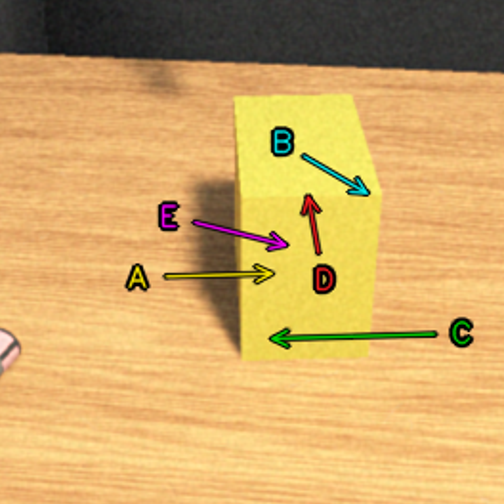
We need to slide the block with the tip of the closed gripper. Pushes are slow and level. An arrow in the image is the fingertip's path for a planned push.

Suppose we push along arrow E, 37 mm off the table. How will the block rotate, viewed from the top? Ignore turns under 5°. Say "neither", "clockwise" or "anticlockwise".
anticlockwise
